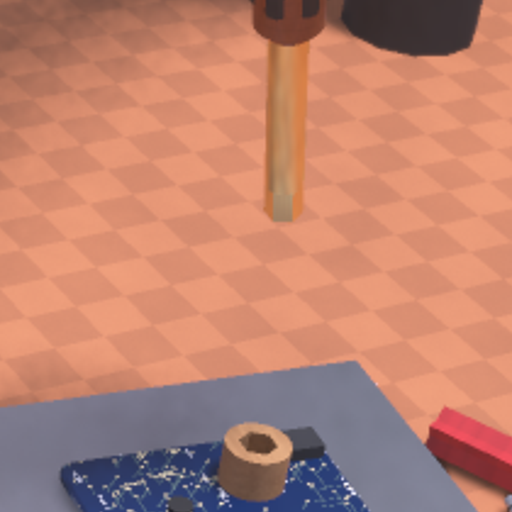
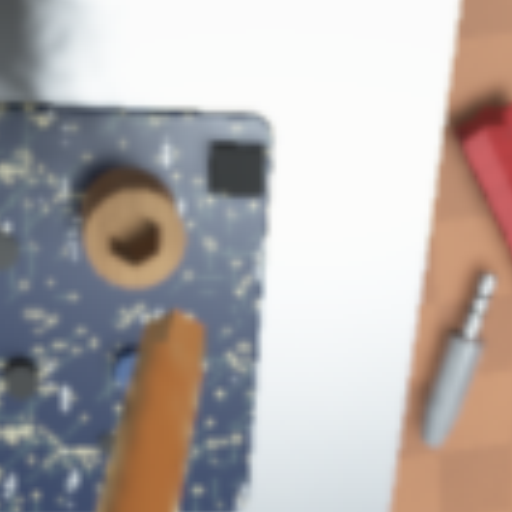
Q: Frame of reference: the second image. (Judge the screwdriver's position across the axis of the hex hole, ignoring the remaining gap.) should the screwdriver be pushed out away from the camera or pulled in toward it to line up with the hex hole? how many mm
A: pushed out away from the camera, 9.6 mm
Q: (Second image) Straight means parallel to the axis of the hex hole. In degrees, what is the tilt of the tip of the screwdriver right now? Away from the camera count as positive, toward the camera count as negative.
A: -3°
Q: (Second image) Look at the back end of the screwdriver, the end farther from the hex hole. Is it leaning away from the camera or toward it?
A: Away
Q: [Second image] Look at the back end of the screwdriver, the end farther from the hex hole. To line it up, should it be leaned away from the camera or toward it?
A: Toward it
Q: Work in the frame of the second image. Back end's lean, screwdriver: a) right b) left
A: b
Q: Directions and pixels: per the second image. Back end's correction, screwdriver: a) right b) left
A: a
